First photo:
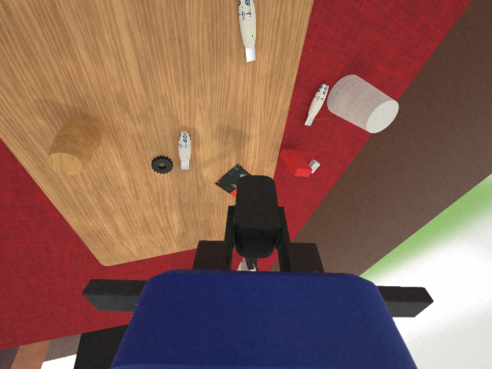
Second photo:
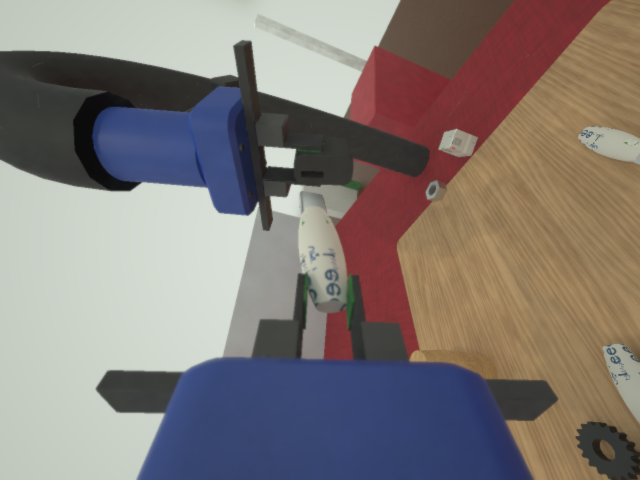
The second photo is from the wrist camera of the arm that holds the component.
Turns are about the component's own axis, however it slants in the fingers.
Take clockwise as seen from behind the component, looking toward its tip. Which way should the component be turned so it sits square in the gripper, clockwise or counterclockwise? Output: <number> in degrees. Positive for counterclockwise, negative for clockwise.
16

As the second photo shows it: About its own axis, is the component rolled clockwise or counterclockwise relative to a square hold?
Clockwise

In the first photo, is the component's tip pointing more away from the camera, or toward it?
Toward

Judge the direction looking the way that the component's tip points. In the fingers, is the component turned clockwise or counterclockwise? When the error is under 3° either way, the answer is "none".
Clockwise
